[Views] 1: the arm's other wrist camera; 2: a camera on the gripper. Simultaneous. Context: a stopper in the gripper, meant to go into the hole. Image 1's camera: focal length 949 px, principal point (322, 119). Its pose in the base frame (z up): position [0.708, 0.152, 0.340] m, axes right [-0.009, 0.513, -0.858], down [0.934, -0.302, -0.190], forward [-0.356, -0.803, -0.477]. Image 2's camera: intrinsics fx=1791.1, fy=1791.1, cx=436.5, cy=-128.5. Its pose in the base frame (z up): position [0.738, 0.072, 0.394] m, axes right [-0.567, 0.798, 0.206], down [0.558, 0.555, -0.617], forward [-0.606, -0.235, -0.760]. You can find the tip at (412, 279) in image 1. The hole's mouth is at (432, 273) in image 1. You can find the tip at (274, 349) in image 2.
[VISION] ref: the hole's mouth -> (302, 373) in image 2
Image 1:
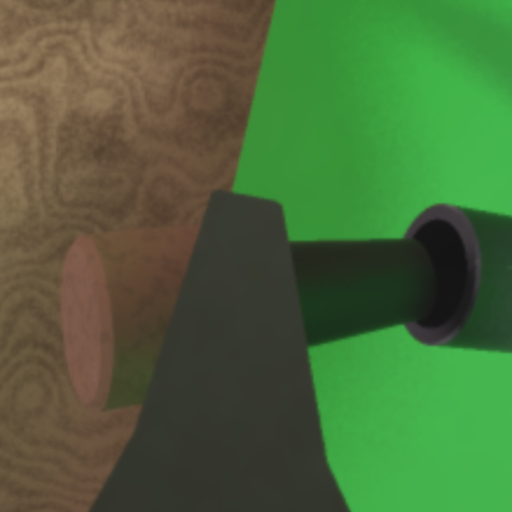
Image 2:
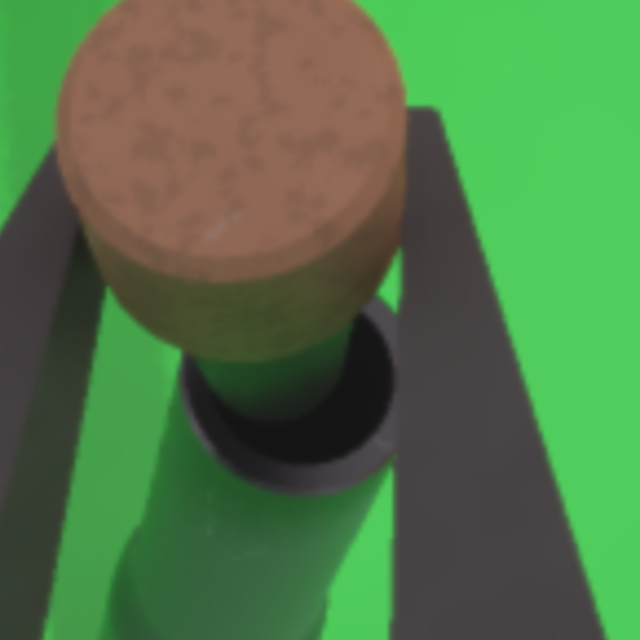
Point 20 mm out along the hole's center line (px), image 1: (300, 254)
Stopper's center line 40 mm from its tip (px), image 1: (116, 318)
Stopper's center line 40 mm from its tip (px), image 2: (235, 135)
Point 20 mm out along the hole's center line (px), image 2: (346, 253)
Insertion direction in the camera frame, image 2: [-0.21, 0.62, 0.76]
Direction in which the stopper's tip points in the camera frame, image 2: [-0.02, 0.53, 0.85]
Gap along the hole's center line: 1.3 mm
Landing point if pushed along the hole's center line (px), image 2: (272, 356)
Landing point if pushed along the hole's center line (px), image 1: (420, 280)
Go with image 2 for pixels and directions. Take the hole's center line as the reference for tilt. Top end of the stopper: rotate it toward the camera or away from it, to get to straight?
Away
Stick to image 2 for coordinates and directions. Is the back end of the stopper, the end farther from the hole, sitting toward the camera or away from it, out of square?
Toward the camera
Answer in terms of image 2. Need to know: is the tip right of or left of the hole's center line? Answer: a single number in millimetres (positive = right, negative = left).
-2.6
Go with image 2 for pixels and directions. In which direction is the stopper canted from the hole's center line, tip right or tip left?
Right
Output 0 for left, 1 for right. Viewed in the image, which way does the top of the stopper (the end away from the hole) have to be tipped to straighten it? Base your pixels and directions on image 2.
1
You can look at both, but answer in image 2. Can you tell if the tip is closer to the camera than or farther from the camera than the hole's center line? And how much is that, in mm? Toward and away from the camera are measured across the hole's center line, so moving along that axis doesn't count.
Farther, 0.4 mm
